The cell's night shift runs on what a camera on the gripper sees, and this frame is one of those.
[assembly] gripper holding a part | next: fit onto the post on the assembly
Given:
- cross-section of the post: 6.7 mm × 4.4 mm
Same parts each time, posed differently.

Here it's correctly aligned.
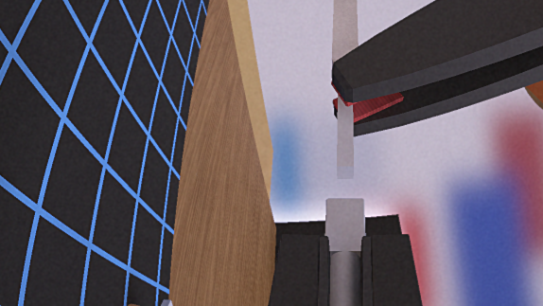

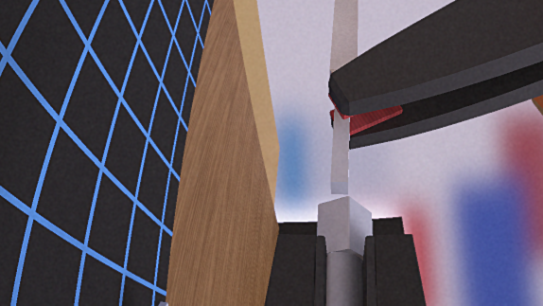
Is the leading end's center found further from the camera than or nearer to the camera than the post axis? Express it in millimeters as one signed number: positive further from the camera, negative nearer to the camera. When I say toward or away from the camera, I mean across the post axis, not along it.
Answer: +0.2
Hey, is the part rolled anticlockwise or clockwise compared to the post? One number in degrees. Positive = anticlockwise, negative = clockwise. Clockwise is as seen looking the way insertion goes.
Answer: +32
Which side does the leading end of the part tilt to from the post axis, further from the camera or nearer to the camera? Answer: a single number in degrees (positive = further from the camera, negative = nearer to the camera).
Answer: 0
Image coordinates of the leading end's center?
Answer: (345, 208)

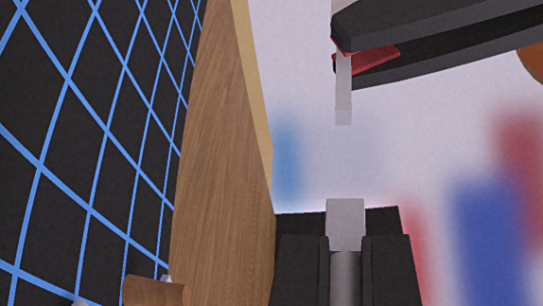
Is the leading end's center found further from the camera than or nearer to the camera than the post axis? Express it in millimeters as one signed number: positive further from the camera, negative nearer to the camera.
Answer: +6.8
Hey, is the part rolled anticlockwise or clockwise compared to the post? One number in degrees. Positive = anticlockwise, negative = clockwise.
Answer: 0
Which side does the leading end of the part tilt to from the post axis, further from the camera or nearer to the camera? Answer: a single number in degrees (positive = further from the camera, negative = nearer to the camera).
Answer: 0
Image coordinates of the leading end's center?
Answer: (345, 208)

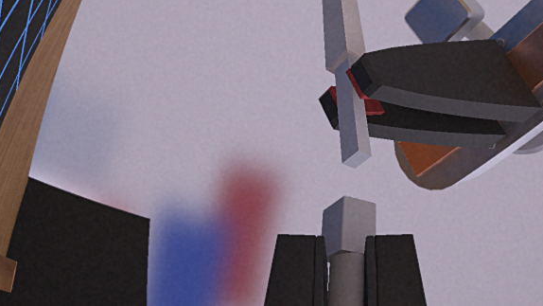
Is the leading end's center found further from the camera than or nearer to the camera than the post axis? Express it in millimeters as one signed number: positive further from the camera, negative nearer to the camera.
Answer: +3.5
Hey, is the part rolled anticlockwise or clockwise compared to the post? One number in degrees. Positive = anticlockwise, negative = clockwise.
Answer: +10
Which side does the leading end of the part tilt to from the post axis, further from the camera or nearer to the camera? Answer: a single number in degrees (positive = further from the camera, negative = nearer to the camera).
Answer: -6
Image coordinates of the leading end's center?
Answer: (349, 206)

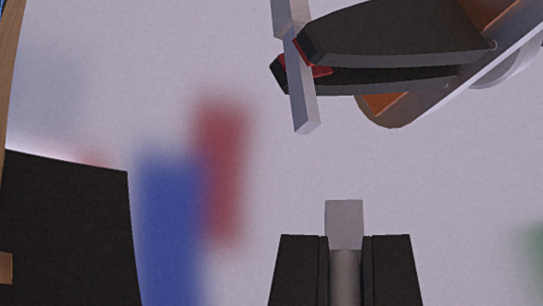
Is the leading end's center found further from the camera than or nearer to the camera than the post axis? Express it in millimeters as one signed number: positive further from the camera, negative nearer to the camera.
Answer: +0.9
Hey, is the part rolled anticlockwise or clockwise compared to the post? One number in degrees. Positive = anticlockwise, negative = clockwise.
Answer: +39
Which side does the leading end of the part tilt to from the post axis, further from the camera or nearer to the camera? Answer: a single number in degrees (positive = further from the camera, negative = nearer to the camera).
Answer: +11
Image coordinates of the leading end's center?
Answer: (344, 211)

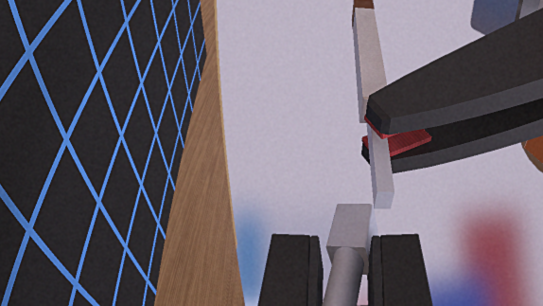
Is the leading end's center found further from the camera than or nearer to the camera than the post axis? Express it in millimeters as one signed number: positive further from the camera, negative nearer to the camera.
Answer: +3.0
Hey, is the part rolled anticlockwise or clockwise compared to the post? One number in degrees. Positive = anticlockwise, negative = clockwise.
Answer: +14
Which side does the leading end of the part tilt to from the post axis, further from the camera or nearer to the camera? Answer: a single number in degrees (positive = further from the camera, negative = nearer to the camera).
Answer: +3
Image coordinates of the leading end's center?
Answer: (358, 218)

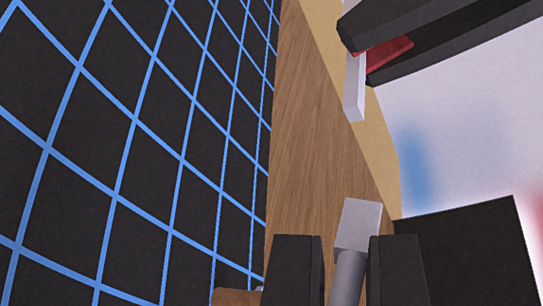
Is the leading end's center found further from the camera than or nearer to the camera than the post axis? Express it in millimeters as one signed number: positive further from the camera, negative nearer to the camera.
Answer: +2.5
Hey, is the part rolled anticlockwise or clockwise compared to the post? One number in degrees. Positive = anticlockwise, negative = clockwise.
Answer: -17
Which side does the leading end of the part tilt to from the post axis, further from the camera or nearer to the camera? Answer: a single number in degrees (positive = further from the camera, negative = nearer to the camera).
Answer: +1
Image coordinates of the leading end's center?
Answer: (363, 210)

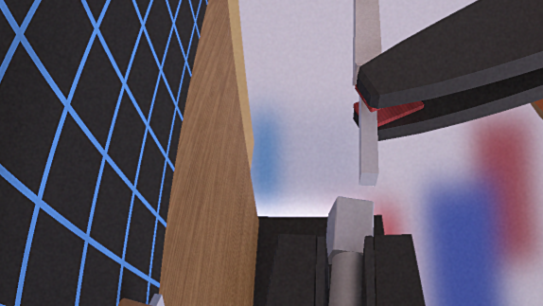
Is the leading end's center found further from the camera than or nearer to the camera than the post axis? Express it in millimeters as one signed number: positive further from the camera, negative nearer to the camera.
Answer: -0.3
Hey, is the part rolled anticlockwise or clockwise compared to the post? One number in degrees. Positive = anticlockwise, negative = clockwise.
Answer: -9
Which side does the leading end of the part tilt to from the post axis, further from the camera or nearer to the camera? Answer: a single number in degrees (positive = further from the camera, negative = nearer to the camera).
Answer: -1
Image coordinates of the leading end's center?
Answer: (350, 207)
